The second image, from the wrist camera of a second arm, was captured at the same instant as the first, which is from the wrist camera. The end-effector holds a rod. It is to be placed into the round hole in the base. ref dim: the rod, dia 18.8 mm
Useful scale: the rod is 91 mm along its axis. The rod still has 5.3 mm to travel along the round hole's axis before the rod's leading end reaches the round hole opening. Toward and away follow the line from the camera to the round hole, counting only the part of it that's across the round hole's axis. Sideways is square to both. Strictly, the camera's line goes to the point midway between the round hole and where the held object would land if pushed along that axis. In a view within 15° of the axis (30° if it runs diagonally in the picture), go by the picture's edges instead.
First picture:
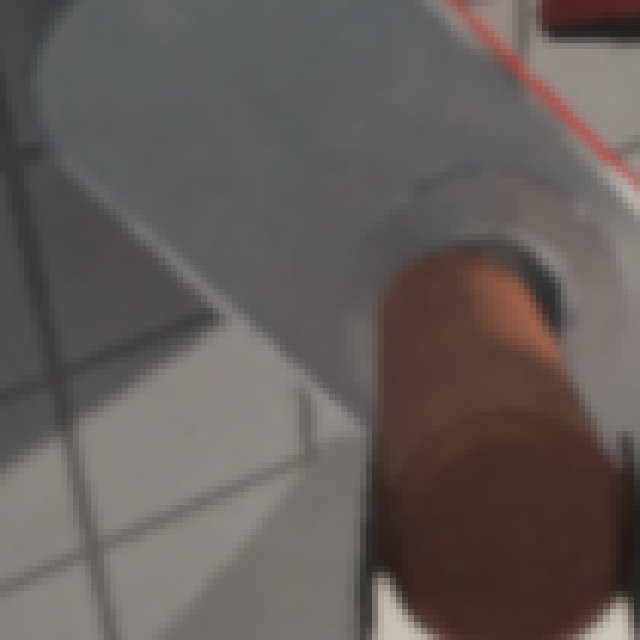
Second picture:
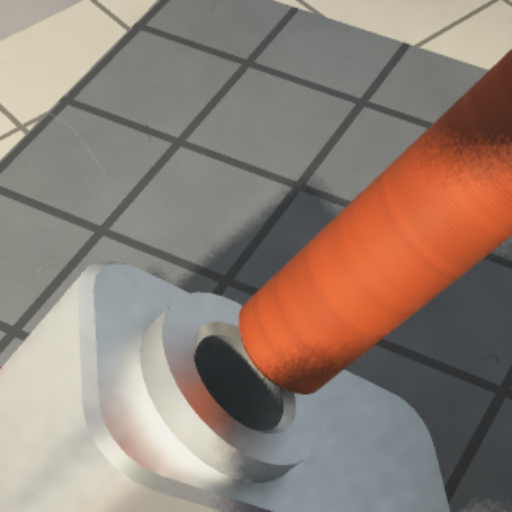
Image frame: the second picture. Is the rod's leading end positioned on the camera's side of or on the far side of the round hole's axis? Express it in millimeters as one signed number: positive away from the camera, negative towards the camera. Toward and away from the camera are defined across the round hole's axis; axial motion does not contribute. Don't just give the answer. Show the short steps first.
Tip at [276, 352], round hole at [246, 377]
Gap along the axis ≈ 5.3 mm
Pushed straight in, it lands at [256, 369]
Its miss has a component of 13.1 px away from the camera
Scale that way ≈ 3.26 px/mm
Offset = 13.1 / 3.26 = 4.0 mm
Answer: +4.0
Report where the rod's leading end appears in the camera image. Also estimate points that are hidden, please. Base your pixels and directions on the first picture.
[454, 328]
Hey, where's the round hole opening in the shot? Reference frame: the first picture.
[486, 317]
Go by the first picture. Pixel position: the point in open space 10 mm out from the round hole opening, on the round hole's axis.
[489, 332]
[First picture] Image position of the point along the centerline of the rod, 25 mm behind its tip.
[464, 369]
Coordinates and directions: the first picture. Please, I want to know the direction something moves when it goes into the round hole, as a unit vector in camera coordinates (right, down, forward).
[0.00, -0.25, 0.97]
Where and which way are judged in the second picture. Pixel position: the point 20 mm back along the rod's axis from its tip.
[355, 283]
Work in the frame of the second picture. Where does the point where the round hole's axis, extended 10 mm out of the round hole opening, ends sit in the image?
[284, 344]
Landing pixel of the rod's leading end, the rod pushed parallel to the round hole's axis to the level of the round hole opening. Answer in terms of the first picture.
[453, 320]
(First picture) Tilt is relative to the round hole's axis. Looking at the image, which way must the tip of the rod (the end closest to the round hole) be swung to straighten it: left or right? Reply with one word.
right
